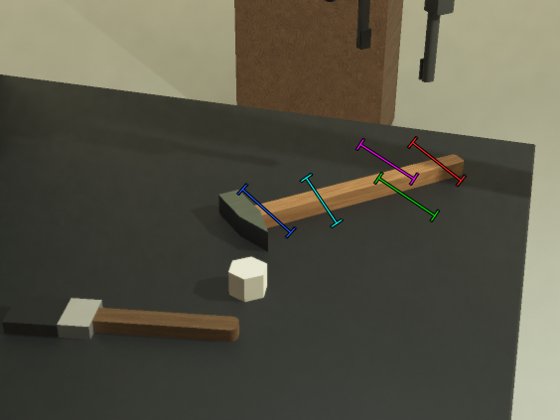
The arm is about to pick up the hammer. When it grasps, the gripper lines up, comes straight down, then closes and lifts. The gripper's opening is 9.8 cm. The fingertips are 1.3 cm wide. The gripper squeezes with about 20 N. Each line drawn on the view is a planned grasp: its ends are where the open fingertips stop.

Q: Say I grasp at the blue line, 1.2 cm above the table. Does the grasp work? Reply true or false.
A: true
